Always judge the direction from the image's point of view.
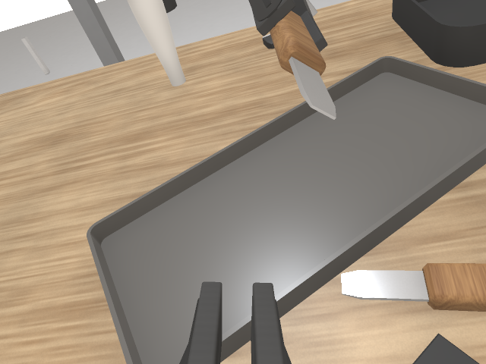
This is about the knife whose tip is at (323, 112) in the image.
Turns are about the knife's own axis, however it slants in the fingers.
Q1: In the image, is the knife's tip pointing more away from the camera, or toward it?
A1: toward
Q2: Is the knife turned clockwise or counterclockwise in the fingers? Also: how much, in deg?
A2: counterclockwise, 16°
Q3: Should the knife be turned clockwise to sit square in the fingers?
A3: yes
